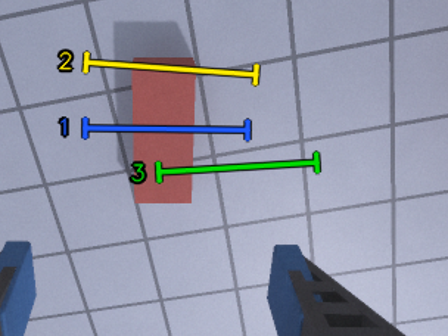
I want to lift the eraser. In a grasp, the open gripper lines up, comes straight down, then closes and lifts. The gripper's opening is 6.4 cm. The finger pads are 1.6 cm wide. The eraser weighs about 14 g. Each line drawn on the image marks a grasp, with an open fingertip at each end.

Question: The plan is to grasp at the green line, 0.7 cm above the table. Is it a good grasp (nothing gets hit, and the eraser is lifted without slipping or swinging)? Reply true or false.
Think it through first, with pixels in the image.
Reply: Open fingertips: [158, 172] and [316, 162]
Way in: a finger hits the eraser at [159, 196].
Answer: false
